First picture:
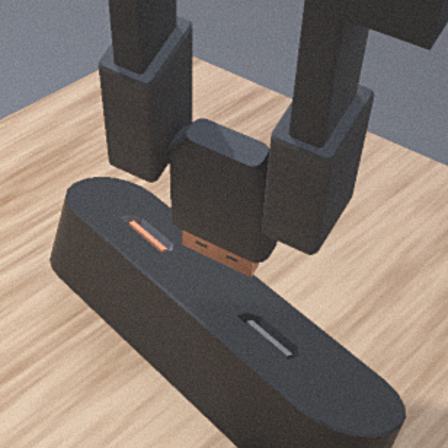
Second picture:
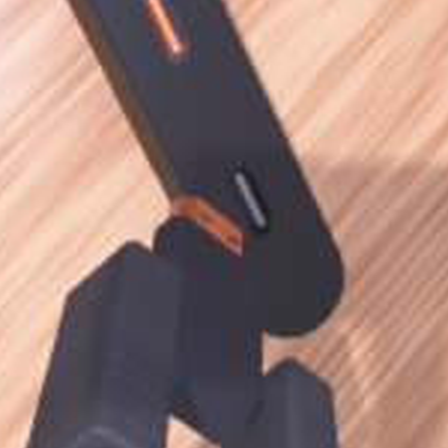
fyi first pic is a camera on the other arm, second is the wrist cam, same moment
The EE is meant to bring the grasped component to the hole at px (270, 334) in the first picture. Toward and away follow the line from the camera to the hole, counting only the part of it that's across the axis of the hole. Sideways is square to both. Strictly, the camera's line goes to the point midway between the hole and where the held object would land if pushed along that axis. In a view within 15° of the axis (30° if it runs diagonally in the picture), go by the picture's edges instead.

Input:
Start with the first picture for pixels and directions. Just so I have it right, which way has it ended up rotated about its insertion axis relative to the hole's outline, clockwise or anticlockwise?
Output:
Anticlockwise
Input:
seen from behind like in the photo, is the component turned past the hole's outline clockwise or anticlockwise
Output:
anticlockwise
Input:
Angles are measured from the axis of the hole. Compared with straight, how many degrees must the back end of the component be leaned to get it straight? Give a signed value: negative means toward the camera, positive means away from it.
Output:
+32°
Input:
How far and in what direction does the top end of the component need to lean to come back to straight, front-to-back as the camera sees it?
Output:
32° away from the camera
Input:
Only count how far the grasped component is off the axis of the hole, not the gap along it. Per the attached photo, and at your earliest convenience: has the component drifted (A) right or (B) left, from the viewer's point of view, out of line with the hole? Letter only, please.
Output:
B
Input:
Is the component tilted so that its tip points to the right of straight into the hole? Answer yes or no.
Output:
yes
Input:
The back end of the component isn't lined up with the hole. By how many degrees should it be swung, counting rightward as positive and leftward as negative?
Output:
+6°
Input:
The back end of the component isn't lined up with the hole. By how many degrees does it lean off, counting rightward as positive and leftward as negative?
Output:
-6°
